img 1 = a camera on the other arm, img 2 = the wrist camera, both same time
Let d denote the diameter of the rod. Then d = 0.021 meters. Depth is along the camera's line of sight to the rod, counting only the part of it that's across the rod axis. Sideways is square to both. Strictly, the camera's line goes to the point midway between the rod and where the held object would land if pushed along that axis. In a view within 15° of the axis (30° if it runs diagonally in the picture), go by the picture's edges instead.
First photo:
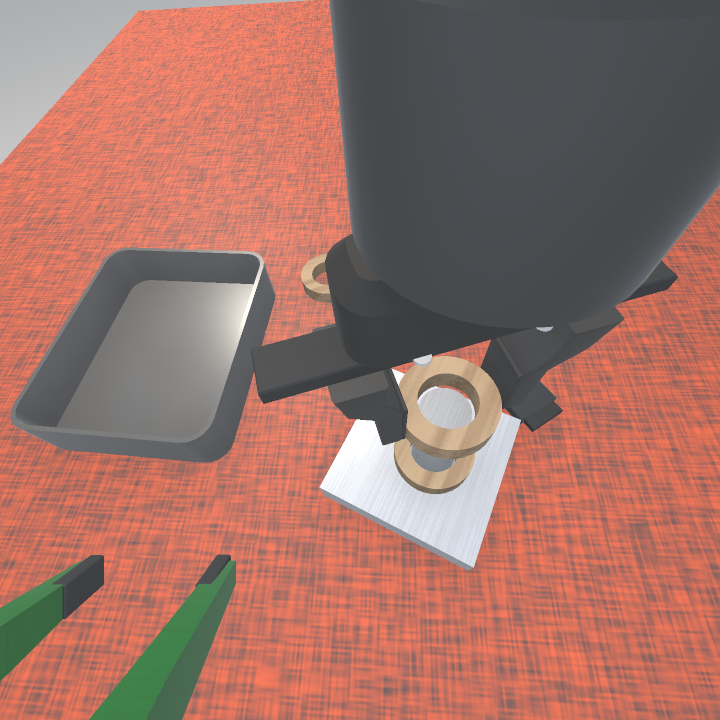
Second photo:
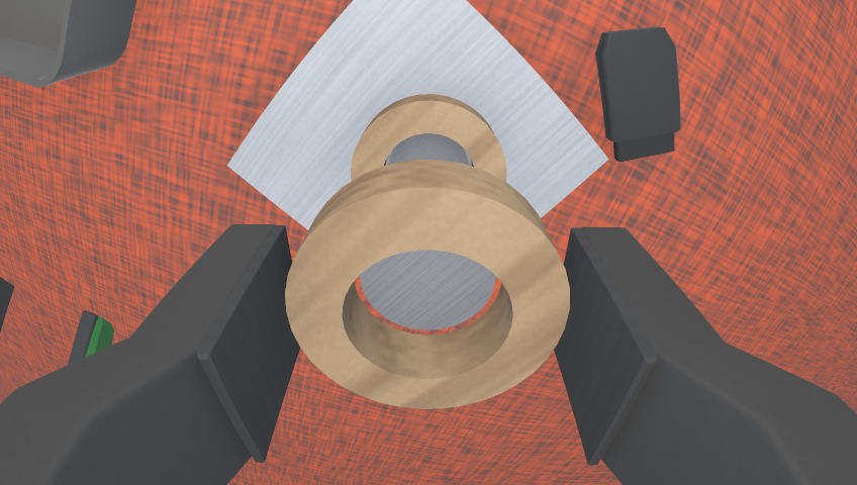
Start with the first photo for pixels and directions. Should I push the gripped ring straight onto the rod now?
Yes. It's lined up and straight, so guide it straight on.
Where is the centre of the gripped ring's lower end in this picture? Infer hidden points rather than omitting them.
[445, 411]
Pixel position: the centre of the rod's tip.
[445, 411]
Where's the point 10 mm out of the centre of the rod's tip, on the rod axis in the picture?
[448, 399]
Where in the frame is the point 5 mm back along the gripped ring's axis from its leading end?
[446, 405]
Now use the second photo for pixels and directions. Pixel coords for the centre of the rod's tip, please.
[427, 279]
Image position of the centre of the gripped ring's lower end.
[427, 280]
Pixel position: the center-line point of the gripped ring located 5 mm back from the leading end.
[427, 300]
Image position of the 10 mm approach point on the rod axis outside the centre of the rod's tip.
[427, 323]
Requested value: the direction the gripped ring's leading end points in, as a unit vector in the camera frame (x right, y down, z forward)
[0.00, -0.50, 0.86]
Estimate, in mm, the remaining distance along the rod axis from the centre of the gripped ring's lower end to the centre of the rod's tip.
0 mm
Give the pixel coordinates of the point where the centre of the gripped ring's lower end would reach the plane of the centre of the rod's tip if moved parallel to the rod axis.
[427, 279]
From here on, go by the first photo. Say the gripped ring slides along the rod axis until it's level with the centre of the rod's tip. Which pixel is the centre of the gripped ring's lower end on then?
[445, 411]
